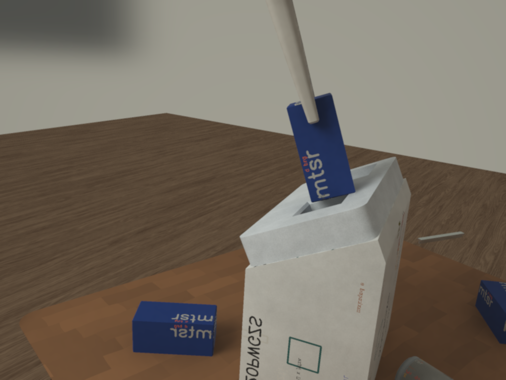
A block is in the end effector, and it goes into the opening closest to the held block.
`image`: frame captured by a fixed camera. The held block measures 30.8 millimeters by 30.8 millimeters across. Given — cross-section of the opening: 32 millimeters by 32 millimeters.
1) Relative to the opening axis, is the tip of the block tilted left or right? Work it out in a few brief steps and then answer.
Tip at (332, 192)
50 mm back along its center line: (315, 124)
If it were straight, that would be at (309, 126)
The difference has a component of 6.2 px right
At about 1.45 px/mm, that's 6.2 / 1.45 = 4.3 mm
Its tail end leans asin(4.3 / 50) = 5° that way, so its tip points left
=> Left
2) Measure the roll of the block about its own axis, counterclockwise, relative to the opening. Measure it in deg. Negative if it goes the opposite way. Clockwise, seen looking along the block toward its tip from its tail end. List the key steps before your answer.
Across its tip, its midline runs from (313, 197) to (353, 187)
Matched to the opening, that would run from (313, 195) to (352, 189)
So it's rolled about 15° counterclockwise
=> 15
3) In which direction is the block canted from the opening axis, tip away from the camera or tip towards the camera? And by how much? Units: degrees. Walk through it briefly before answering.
If it were straight, the block would be seen about 80° from end-on
It's seen about 76° from end-on
Its tail end leans 80 - 76 = 4° towards the camera, so its tip points away from the camera
=> 4 degrees away
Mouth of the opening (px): (323, 202)
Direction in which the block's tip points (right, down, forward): [0.27, 0.94, 0.20]
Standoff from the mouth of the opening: 2.4 mm
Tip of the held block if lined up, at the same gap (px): (321, 199)
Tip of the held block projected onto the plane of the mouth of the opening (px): (334, 195)
